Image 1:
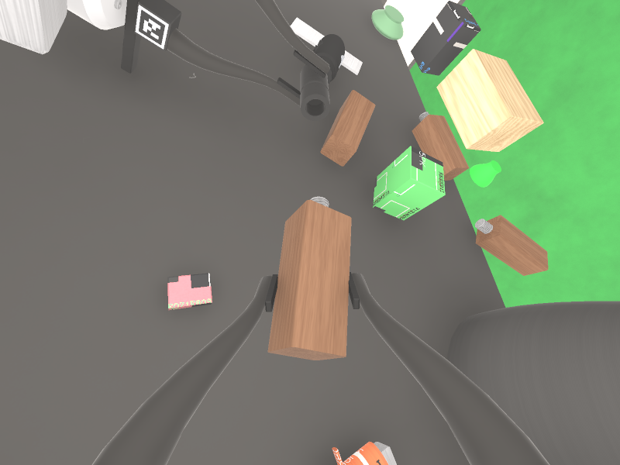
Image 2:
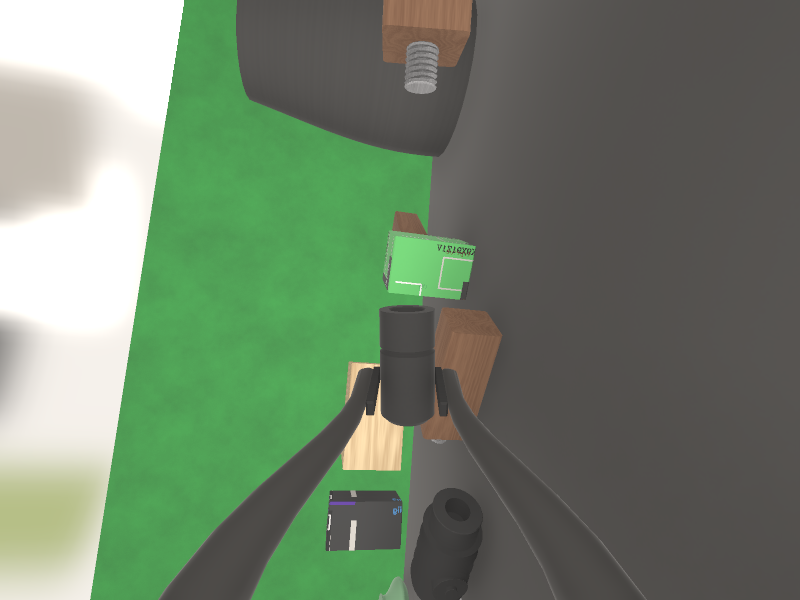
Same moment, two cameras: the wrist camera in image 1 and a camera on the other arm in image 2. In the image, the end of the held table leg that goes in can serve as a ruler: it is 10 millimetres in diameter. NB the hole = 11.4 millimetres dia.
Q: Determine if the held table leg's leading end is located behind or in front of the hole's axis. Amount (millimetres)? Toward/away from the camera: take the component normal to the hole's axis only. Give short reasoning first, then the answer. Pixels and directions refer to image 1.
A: Image 1: leading end at [319, 202], hole at [315, 108]
Image 2: leading end at [420, 88], hole at [407, 308]
Let g be the gap along the axis, d the offset away from image 1's camera, and s the offset to the right in image 1
s ≈ -0.7 mm
In image 1 it looks 42.6 mm out along the axis: 0.57 g + 0.82 d = 42.6
In image 2 it looks 66.9 mm out along the axis: 0.99 g + 0.09 d + 0.12 s = 66.9
Solving: g = 67.2 mm, d = 5.3 mm
Answer: Behind, 5.3 mm
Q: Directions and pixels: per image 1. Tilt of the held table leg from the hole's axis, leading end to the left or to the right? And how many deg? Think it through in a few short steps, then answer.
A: Leading end at [319, 202]
50 mm back along its center line: [310, 301]
If it were straight, that would be at [324, 301]
The difference has a component of 13.9 px to the left
At about 2.49 px/mm, that's 13.9 / 2.49 = 5.6 mm
Its rear end leans asin(5.6 / 50) = 6° that way, so its leading end points to the right
Answer: Right, 6°
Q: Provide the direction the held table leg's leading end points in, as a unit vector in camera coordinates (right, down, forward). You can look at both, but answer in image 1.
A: [0.09, -0.85, 0.51]
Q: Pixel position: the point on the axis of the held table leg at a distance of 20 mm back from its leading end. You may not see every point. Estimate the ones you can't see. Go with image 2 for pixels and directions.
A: [424, 13]
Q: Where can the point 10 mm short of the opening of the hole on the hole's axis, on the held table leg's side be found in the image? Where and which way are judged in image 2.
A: [406, 277]
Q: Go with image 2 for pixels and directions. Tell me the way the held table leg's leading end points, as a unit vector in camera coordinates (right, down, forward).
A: [-0.05, 0.97, 0.22]
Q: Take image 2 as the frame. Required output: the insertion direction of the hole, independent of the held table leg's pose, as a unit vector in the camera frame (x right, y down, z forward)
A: [0.01, 0.99, 0.13]
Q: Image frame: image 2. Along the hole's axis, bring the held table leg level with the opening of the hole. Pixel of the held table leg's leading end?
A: [420, 307]
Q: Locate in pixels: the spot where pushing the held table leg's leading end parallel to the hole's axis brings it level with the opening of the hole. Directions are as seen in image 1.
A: [314, 115]
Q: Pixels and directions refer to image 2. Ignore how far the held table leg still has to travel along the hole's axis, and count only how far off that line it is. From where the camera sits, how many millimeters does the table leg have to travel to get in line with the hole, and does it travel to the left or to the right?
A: 4.3 mm, to the left
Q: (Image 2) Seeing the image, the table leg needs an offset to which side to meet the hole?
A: The left
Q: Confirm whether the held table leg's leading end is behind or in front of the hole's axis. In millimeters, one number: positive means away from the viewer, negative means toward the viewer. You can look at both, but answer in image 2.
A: 2.5
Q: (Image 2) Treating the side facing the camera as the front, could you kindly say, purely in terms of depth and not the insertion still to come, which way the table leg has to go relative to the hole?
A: Toward the front
